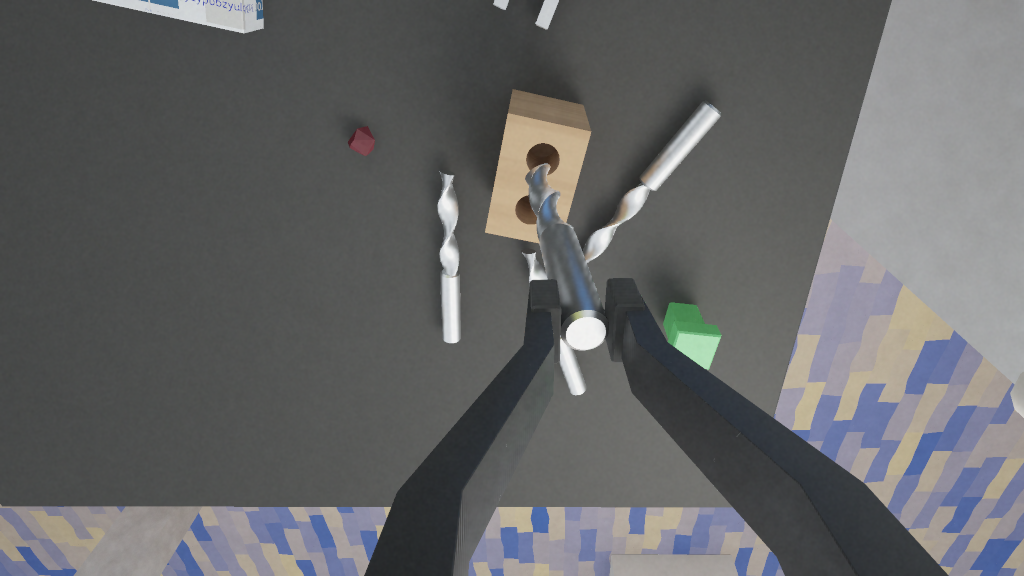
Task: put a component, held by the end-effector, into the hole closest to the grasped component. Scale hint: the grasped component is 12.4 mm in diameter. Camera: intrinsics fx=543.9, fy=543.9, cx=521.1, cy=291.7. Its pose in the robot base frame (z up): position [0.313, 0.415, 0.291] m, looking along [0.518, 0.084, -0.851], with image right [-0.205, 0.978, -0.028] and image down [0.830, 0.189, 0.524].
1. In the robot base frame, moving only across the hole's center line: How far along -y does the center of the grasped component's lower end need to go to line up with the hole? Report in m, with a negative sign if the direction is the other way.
-0.003
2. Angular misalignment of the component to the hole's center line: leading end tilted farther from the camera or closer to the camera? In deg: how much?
0.4° closer
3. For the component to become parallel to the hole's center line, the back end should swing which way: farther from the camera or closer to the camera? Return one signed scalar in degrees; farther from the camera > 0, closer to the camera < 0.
-0.4
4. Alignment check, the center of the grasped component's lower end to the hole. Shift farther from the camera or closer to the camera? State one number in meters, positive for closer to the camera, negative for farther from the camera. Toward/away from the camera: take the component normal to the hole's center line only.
-0.002
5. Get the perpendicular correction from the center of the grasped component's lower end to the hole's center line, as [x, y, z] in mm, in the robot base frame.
[1.3, 2.8, 0.0]
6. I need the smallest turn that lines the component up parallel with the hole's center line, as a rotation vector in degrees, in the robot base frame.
[6, 1, 0]
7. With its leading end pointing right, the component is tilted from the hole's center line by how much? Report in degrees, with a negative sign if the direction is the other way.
-6.0
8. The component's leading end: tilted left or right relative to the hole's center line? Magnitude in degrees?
6.0° left
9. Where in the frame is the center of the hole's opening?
(542, 159)
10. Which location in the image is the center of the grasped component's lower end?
(537, 172)
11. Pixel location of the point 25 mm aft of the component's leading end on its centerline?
(544, 194)
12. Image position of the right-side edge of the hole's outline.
(559, 159)
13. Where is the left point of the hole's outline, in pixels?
(526, 160)
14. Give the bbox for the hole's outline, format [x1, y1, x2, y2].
[526, 143, 559, 175]
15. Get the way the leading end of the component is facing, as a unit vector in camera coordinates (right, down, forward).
[-0.08, -0.53, 0.85]
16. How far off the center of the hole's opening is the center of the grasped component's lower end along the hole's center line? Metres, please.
0.023 m
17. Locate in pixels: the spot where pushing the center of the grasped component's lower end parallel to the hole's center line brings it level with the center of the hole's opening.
(537, 155)
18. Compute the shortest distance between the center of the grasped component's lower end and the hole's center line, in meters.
0.003
